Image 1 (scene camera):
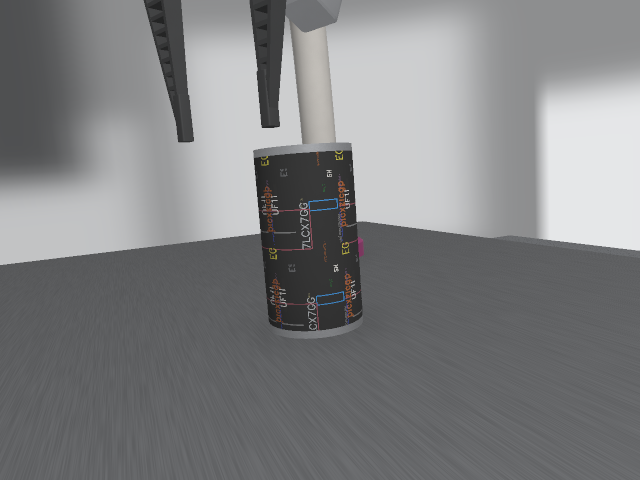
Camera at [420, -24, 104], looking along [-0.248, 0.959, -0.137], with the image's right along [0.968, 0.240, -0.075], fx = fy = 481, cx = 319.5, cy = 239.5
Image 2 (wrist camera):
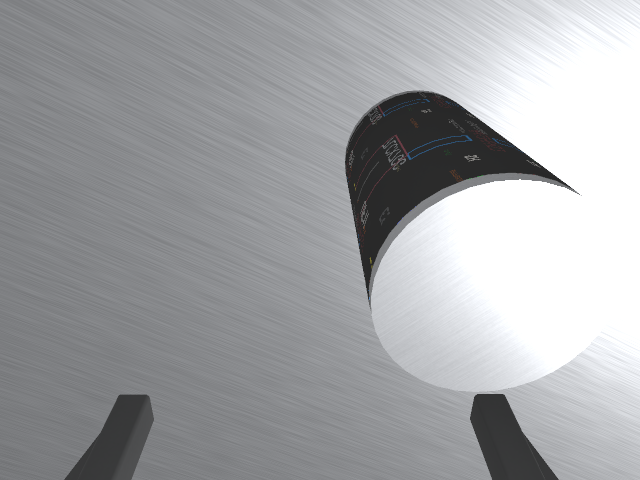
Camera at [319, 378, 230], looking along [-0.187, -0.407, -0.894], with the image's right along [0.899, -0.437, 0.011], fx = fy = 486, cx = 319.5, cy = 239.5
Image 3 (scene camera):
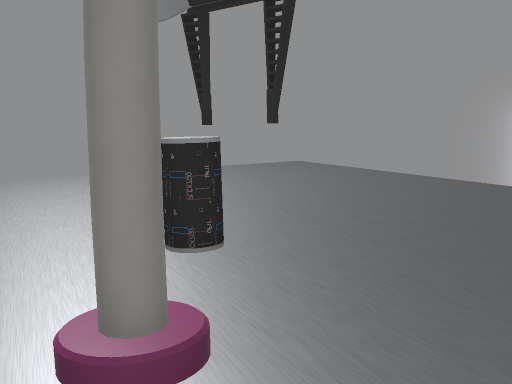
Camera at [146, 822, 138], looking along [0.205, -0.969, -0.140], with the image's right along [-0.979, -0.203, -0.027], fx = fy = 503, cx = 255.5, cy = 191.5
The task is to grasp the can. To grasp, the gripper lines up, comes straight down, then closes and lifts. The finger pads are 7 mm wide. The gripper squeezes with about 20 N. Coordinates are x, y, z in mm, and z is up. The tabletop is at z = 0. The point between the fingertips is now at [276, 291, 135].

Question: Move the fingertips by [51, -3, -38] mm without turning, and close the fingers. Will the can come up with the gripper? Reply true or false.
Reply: true

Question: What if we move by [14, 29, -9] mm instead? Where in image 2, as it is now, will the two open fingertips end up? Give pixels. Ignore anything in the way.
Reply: [144, 283] and [479, 284]

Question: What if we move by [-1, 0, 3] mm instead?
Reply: [145, 417] and [470, 416]
